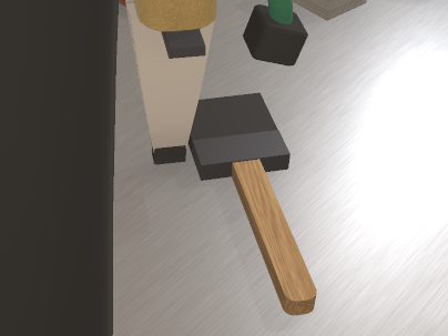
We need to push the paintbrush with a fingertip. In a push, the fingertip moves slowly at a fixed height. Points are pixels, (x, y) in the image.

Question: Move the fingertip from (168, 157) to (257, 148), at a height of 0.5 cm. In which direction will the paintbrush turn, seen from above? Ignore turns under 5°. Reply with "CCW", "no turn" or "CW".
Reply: CW

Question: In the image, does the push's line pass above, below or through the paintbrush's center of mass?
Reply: Above it

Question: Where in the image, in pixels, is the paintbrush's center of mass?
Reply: (245, 167)
